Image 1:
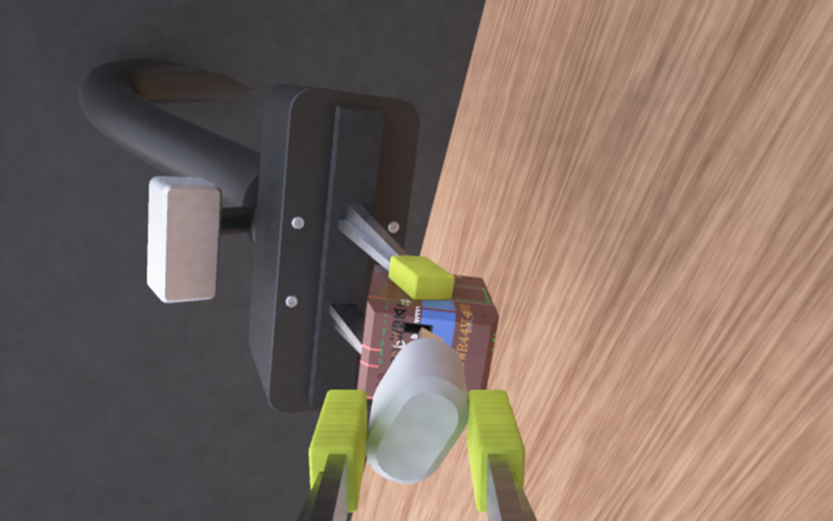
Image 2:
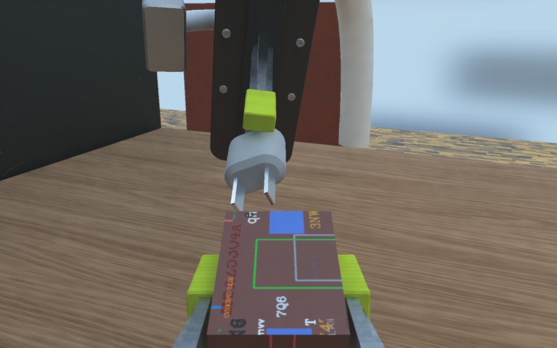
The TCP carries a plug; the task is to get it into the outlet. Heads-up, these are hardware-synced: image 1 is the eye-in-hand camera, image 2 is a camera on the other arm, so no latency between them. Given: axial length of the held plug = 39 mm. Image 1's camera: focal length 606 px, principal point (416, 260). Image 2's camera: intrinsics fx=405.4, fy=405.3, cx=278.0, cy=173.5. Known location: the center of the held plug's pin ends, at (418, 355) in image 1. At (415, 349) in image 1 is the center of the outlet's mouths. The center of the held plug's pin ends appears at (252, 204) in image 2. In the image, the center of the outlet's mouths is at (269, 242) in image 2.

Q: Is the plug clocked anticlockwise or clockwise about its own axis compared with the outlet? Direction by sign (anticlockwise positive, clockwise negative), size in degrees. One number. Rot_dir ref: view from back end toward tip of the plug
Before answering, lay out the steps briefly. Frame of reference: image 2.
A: Across its tip, its midline runs from (234, 210) to (271, 198)
Matched to the outlet, that would run from (232, 204) to (273, 204)
So it's rolled about 23° clockwise
Final answer: -23

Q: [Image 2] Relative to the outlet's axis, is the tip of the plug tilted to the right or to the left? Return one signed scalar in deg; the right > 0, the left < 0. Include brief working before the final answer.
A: Tip at (252, 204)
30 mm back along its center line: (256, 155)
If it were straight, that would be at (256, 157)
The difference has a component of 0.2 px to the left
At about 2.45 px/mm, that's 0.2 / 2.45 = 0.1 mm
Its back end leans asin(0.1 / 30) = 0° that way
Final answer: 0

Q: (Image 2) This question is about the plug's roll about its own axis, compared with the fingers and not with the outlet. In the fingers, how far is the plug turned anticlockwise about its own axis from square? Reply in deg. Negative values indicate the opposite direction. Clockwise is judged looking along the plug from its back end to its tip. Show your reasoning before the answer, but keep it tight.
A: Across its tip, its midline runs from (234, 210) to (271, 198)
Square in the fingers, that would run from (232, 202) to (273, 206)
So it's rolled about 30° clockwise
Final answer: -30

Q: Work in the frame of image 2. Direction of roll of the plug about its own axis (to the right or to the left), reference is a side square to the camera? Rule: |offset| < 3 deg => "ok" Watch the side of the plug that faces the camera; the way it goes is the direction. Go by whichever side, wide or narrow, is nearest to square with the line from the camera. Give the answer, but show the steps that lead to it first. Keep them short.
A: Across its tip, its midline runs from (234, 210) to (271, 198)
Square to the camera, that would run from (232, 203) to (273, 206)
So it's rolled about 28° to the left
Final answer: left

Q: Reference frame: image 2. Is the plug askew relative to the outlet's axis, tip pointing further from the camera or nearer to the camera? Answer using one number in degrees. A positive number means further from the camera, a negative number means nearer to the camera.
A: 2
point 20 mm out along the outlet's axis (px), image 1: (416, 381)
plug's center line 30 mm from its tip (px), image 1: (417, 414)
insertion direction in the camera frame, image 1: [-0.02, -0.25, 0.97]
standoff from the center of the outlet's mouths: 17.9 mm
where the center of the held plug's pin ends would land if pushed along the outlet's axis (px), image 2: (249, 241)
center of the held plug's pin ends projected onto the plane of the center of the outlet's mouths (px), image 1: (417, 330)

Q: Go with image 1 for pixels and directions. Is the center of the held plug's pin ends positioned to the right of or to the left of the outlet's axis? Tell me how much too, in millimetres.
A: right, 0.8 mm

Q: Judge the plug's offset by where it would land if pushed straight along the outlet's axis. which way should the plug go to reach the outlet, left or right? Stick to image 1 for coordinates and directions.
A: left
